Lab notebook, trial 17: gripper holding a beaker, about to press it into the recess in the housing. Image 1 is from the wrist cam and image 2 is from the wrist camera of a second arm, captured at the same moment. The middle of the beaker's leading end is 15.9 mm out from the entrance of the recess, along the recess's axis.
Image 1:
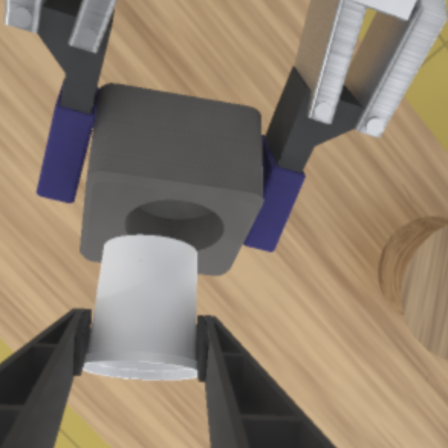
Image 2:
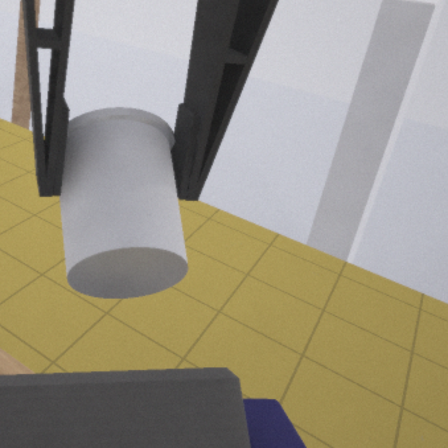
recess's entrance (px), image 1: (174, 228)
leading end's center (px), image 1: (151, 251)
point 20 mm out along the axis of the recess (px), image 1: (171, 293)
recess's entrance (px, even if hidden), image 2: (85, 377)
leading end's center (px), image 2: (127, 275)
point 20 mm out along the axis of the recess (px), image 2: (81, 270)
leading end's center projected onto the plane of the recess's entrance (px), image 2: (134, 371)
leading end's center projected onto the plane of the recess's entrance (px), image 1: (154, 196)
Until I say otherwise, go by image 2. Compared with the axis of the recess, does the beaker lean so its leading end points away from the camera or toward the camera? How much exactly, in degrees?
toward, 12°
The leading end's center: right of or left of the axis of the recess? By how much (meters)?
right, 0.0089 m
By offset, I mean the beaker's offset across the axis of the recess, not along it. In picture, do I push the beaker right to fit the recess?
No
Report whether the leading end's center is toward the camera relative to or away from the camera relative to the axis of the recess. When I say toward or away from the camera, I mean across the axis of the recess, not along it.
toward
